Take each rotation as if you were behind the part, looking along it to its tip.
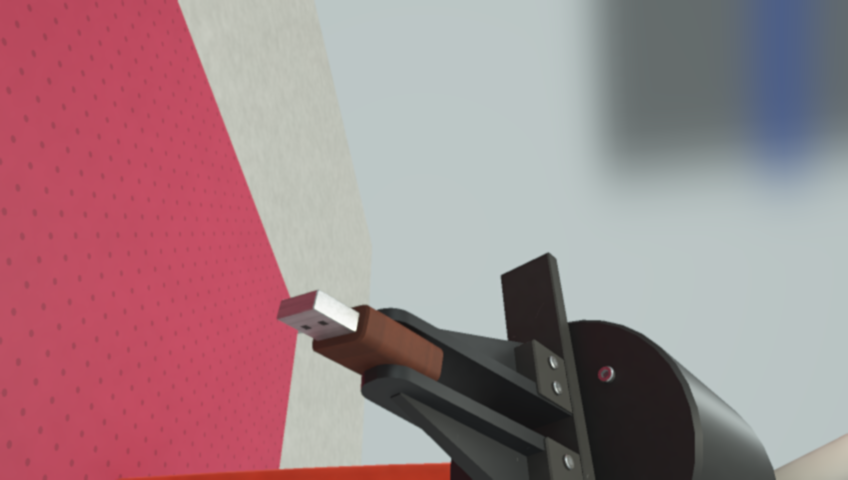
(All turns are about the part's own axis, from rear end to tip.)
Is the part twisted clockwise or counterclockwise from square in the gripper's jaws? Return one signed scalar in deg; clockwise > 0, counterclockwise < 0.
-12
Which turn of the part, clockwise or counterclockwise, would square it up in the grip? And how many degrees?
clockwise, 12°
